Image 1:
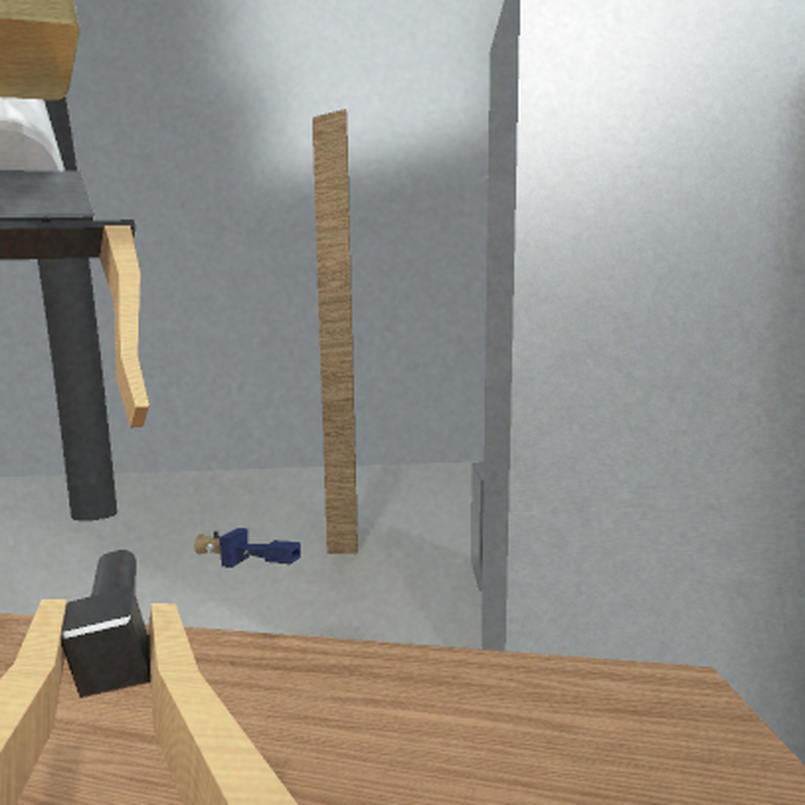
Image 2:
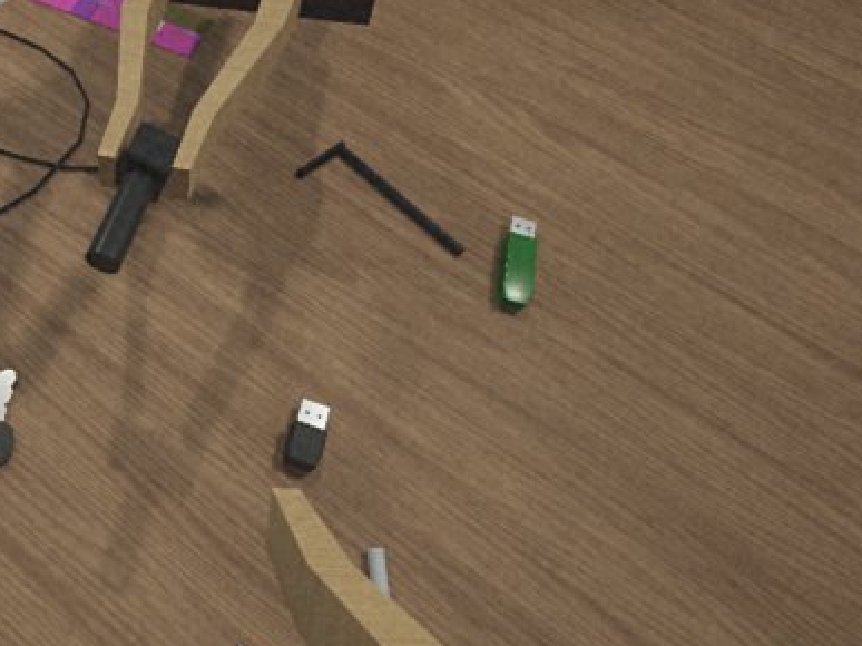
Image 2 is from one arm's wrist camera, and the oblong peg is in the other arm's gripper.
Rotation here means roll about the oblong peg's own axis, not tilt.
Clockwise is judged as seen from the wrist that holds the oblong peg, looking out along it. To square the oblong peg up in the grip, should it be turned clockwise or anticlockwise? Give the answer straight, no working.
clockwise
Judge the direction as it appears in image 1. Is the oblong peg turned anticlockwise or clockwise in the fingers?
anticlockwise
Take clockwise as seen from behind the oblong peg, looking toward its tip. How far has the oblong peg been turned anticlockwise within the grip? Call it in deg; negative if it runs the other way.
18
